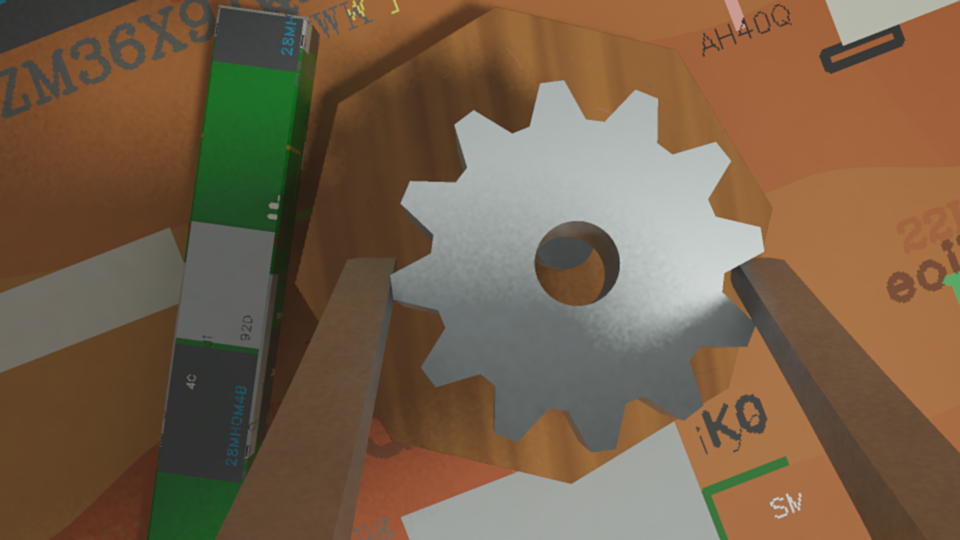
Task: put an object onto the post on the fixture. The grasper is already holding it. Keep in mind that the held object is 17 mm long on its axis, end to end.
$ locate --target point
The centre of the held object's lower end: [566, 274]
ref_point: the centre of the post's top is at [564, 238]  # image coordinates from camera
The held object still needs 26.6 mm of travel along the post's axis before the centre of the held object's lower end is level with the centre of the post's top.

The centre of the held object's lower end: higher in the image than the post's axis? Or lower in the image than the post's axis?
Lower
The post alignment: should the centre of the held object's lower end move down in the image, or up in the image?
Up
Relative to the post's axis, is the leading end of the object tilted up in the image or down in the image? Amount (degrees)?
6 deg down
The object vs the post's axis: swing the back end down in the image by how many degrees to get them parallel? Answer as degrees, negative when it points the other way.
+6
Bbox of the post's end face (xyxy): [534, 208, 594, 269]
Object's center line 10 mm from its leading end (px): [572, 268]
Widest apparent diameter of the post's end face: 61 px
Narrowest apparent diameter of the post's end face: 60 px
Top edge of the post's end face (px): [564, 208]
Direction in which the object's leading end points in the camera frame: [0.00, 0.09, 1.00]
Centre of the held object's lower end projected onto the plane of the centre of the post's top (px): [553, 272]
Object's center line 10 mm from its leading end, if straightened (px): [572, 275]
